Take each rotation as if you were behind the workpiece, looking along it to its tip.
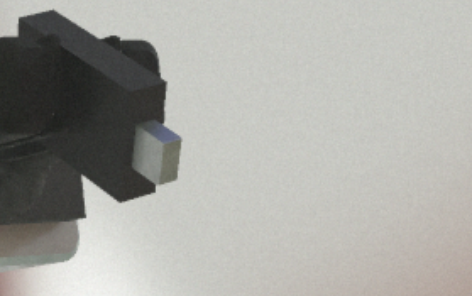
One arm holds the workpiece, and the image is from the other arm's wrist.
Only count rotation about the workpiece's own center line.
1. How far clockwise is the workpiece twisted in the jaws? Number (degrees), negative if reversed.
+14
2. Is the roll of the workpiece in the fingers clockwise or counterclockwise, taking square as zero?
Clockwise
